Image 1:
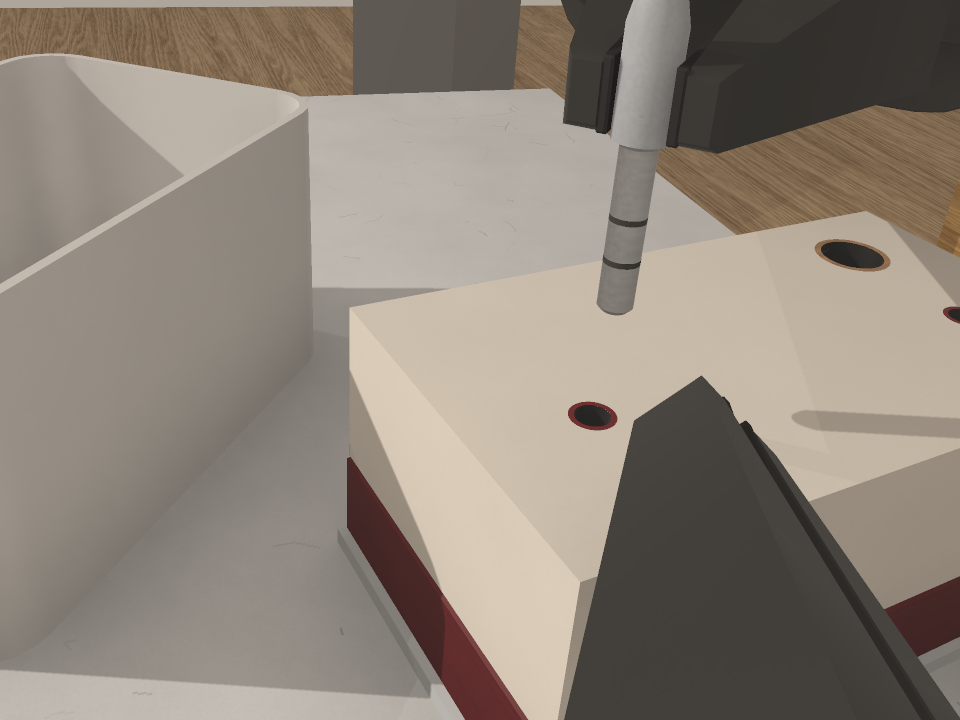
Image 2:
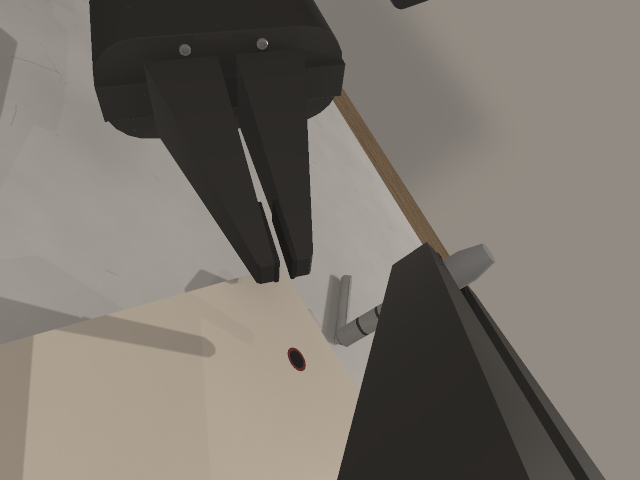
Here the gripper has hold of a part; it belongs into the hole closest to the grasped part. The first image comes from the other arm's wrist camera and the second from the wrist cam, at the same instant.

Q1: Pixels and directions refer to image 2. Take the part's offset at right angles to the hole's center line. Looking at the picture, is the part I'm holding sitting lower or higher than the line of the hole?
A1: lower
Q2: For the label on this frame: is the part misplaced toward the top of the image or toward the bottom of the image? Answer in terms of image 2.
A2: Bottom
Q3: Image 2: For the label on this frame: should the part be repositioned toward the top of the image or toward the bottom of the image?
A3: Top
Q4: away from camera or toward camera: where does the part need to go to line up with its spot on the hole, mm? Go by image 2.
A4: away from camera, 2.8 mm
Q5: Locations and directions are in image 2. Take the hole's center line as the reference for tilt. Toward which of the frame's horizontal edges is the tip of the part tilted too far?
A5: Toward the top edge
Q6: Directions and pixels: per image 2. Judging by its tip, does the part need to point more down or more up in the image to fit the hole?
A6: down
